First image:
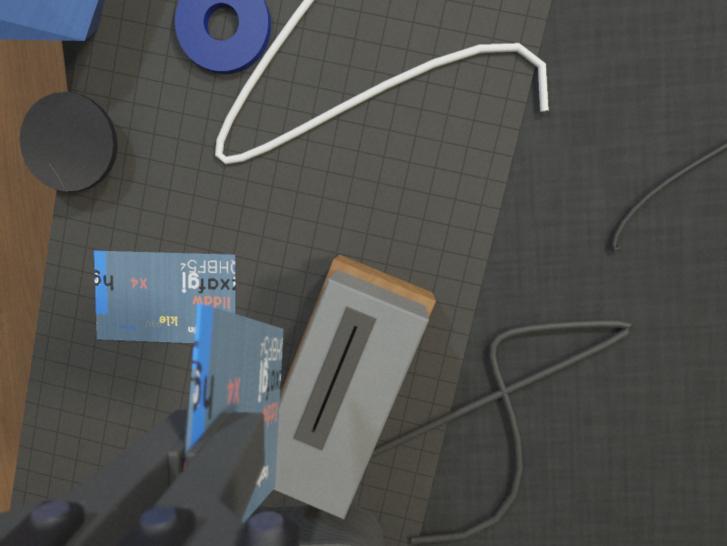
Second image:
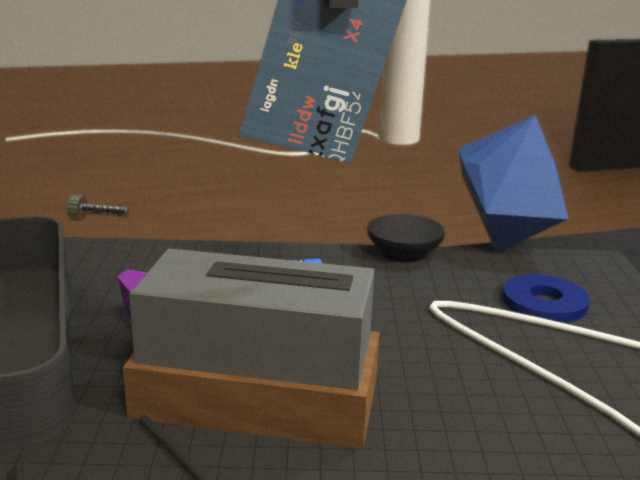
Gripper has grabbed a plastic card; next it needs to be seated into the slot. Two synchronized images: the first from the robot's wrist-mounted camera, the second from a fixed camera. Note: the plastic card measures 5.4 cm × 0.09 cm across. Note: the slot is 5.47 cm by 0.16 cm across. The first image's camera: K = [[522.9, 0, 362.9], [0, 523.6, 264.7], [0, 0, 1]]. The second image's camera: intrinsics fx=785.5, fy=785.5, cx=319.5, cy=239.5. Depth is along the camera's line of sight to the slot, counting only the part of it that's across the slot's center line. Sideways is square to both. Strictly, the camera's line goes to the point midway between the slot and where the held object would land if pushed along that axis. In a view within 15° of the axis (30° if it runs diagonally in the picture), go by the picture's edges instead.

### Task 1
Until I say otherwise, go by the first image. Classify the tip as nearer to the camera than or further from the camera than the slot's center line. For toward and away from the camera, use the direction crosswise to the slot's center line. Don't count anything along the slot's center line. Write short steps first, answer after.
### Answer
The first image: tip at [278, 405], slot at [334, 379]
The second image: tip at [295, 149], slot at [280, 274]
Let g be the gap along the axis, d the offset away from the first image's camera, and s the offset to the right in the first image
s ≈ -15.2 mm
In the first image it looks 15.5 mm out along the axis: 0.34 g + 0.94 d + 0.09 s = 15.5
In the second image it looks 57.0 mm out along the axis: 0.9 g + 0.13 d - 0.42 s = 57.0
Solving: g = 56.6 mm, d = -2.5 mm
So: nearer

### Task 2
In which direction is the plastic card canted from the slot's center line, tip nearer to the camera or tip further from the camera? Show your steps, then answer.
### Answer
Tip at [278, 405]
50 mm back along its center line: [239, 422]
If it were straight, that would be at [233, 477]
The difference has a component of 47.5 px nearer to the camera
At about 3.64 px/mm, that's 47.5 / 3.64 = 13.0 mm
Its tail end leans asin(13.0 / 50) = 15° that way, so its tip points further from the camera
So: further

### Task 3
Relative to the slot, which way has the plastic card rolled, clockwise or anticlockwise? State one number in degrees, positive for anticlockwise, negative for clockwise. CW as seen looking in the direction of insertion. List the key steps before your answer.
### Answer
Across its tip, its midline runs from [274, 482] to [282, 332]
Matched to the slot, that would run from [247, 476] to [307, 338]
So it's rolled about 21° anticlockwise
So: 21
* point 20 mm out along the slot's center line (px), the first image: [328, 395]
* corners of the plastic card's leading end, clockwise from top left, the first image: [280, 332], [283, 332], [275, 482], [272, 482]
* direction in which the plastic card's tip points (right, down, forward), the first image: [0.04, 0.18, 0.98]
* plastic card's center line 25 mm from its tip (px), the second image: [312, 97]
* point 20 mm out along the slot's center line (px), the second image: [280, 235]
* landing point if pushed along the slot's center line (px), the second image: [294, 261]
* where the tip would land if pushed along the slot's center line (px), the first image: [306, 360]

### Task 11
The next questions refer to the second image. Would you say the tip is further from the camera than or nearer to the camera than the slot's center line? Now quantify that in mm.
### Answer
further, 13.9 mm

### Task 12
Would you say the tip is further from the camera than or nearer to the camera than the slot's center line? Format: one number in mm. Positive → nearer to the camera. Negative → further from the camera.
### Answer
-13.9

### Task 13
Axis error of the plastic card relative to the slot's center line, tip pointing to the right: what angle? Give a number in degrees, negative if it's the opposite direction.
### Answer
-16

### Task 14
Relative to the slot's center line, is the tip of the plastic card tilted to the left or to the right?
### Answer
left
